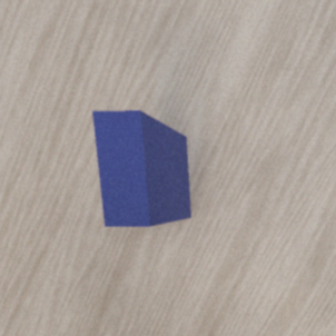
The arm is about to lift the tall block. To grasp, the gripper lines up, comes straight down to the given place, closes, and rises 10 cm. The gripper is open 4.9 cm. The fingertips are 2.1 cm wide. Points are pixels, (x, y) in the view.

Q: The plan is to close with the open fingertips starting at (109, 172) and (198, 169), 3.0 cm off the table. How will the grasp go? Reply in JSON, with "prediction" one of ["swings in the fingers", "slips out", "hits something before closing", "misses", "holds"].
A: {"prediction": "holds"}
